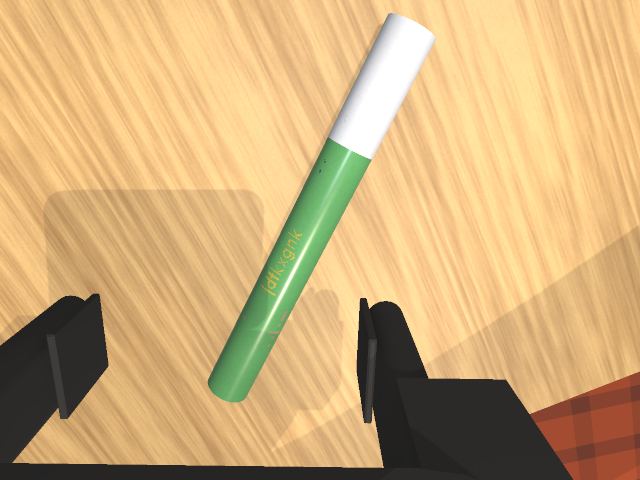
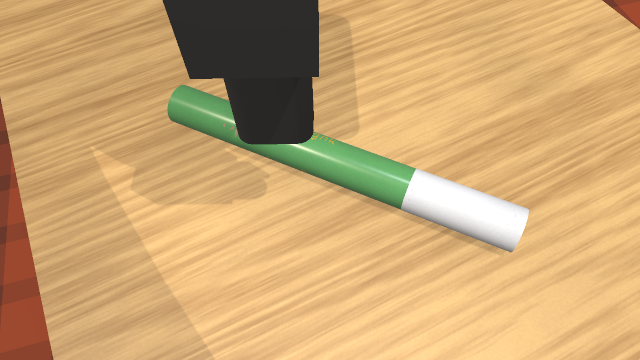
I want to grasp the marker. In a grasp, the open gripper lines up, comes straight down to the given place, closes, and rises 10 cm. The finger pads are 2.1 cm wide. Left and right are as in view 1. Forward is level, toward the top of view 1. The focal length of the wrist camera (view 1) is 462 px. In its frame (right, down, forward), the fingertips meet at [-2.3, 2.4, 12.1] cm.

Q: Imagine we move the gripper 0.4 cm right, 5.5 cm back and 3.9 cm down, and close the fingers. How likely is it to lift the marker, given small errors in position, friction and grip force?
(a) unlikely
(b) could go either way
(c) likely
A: b
